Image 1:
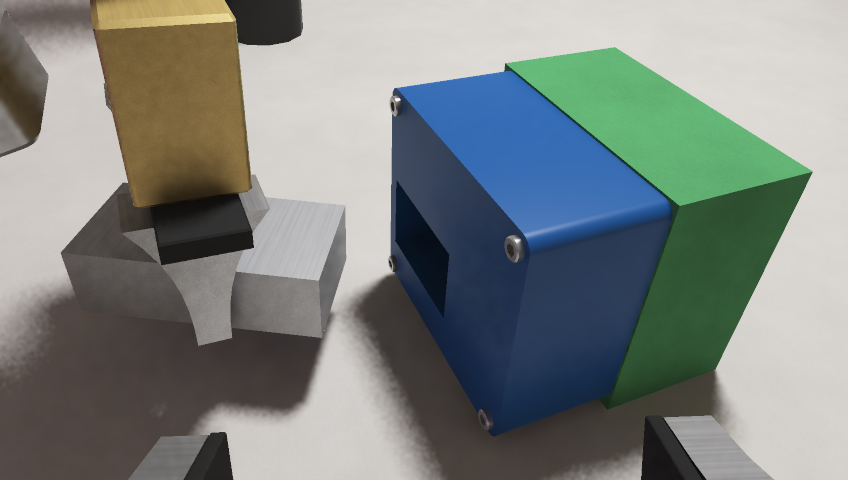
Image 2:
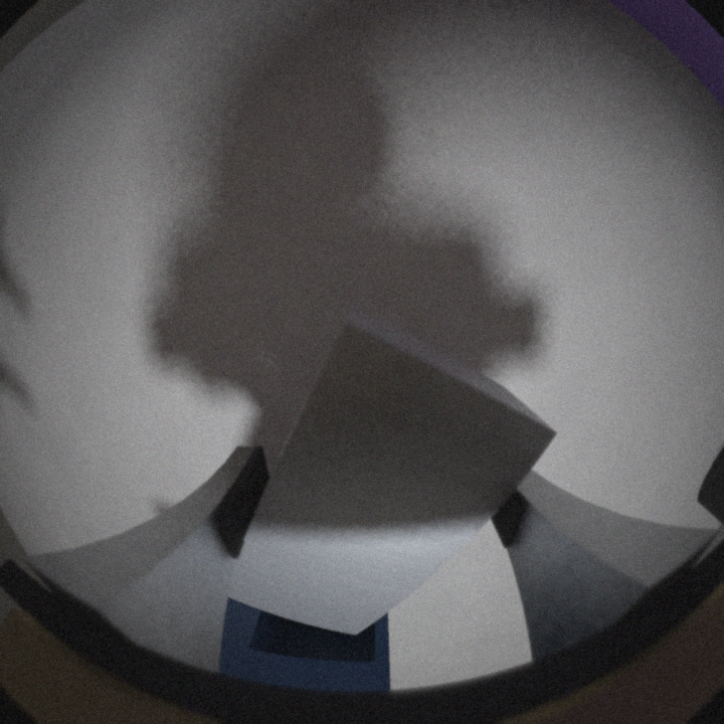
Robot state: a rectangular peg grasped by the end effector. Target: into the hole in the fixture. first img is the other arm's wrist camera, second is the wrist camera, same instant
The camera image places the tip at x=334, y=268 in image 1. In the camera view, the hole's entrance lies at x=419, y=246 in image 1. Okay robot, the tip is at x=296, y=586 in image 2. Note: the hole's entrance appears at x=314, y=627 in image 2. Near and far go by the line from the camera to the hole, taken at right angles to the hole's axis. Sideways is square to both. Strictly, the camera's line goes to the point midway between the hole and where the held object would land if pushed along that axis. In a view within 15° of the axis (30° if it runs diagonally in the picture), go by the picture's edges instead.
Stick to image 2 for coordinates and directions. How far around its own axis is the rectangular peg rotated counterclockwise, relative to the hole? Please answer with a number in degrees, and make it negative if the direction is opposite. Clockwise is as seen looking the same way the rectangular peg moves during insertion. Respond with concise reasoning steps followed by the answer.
Across its tip, its midline runs from x=233, y=562 to x=356, y=603
Matched to the hole, that would run from x=234, y=561 to x=356, y=605
So it's rolled about 2° counterclockwise
=> +2
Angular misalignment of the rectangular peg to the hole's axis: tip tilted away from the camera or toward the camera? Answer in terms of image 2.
away
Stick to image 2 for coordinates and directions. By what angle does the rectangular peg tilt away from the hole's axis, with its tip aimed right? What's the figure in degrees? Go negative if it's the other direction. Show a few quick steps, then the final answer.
Tip at x=296, y=586
50 mm back along its center line: x=374, y=483
If it were straight, that would be at x=260, y=455
The difference has a component of 101.8 px right
At about 4.63 px/mm, that's 101.8 / 4.63 = 22.0 mm
Its tail end leans asin(22.0 / 50) = 26° that way, so its tip points left
=> -26
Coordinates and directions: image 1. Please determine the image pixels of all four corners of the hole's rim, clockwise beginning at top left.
x=396, y=179, x=449, y=254, x=443, y=318, x=395, y=240
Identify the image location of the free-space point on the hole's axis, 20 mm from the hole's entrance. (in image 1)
x=365, y=259
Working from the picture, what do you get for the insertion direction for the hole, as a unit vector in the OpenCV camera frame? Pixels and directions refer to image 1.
[0.92, -0.22, 0.34]
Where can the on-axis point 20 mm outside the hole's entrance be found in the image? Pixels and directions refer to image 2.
x=305, y=603
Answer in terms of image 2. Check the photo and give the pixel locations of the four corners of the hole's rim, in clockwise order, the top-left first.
x=266, y=592, x=375, y=600, x=375, y=661, x=249, y=648
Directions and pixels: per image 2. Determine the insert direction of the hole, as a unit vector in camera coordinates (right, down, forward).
[0.04, 0.97, 0.25]
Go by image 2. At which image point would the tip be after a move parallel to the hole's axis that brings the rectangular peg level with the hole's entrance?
x=311, y=628
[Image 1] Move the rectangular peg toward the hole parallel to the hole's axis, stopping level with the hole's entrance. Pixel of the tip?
x=420, y=247
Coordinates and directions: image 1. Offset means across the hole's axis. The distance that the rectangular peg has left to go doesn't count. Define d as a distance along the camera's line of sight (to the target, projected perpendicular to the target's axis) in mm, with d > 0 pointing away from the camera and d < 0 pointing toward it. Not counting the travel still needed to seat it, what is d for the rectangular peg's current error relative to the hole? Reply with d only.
-1.1
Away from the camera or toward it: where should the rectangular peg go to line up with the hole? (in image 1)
Away from it
